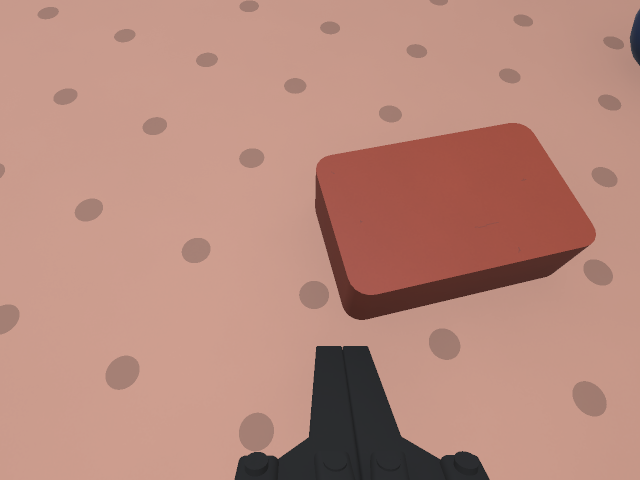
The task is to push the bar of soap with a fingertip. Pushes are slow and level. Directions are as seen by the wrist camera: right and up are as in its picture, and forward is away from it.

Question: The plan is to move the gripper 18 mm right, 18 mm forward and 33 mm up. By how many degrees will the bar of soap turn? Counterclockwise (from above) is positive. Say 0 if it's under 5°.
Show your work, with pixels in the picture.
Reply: The push goes from (341, 360) to (389, 253).
In the picture, it goes mostly up.
The center of mass is at (440, 217). Projected to the push's height, it's at (437, 223).
The push's line passes left of the center of mass.
Pushing up, left of the center of mass, turns it clockwise.
Answer: -18

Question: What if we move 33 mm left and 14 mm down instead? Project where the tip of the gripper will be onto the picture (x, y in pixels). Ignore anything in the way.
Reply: (239, 406)
